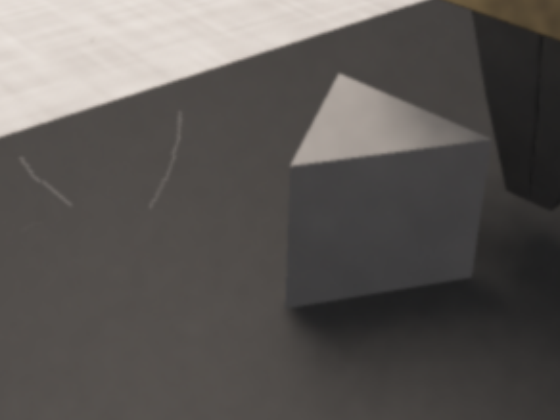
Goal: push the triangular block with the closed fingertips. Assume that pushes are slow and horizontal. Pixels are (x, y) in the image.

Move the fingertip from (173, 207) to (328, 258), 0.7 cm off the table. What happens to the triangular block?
It slides, and turns counterclockwise by about 50° (seen from above).

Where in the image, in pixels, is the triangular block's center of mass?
(367, 194)
